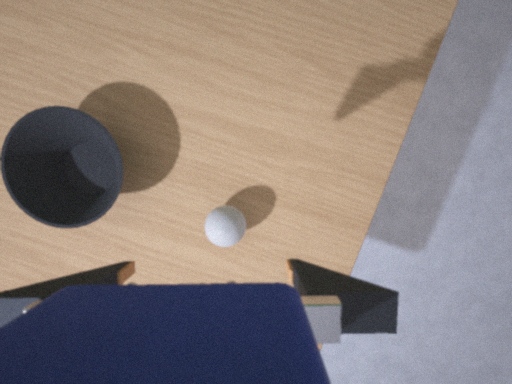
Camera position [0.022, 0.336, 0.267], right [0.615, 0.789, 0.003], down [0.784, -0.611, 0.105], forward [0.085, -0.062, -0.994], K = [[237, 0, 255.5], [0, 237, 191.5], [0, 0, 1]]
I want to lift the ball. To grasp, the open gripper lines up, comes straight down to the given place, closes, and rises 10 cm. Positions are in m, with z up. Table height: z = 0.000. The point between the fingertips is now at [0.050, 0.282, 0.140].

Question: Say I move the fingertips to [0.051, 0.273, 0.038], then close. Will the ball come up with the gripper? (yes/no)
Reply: no
